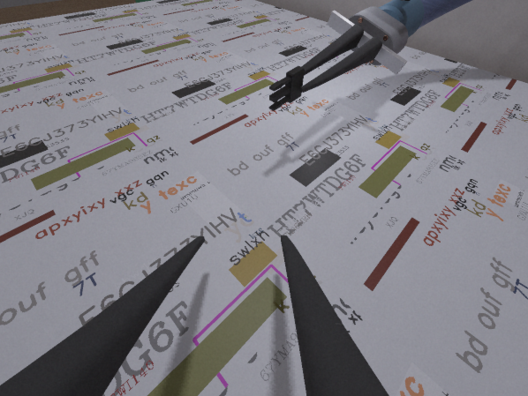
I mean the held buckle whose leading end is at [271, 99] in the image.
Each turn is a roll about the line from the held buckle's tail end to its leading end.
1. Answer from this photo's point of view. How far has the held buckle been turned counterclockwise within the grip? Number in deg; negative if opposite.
15.1

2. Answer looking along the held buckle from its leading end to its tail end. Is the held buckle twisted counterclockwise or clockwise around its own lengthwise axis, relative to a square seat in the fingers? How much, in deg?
15.1° counterclockwise

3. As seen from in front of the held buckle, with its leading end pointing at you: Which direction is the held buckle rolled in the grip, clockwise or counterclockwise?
counterclockwise

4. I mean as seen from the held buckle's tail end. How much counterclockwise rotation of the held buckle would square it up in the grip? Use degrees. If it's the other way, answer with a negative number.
15.1
